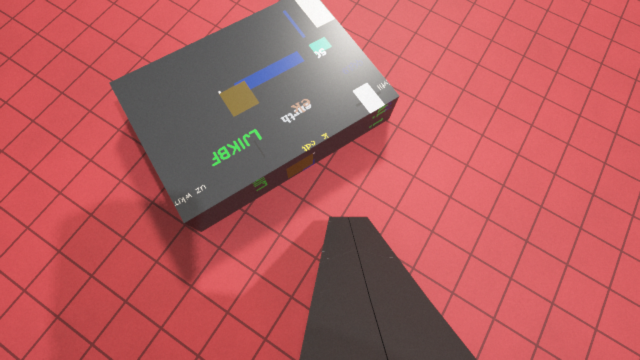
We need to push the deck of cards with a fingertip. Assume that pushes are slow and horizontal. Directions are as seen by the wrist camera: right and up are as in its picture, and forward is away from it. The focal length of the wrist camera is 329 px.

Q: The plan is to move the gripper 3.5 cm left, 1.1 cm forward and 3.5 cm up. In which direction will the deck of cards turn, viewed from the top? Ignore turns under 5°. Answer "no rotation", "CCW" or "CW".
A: CW

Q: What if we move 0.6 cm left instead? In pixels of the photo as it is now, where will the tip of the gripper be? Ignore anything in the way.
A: [328, 232]

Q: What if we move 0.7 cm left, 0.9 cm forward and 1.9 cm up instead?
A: [326, 176]
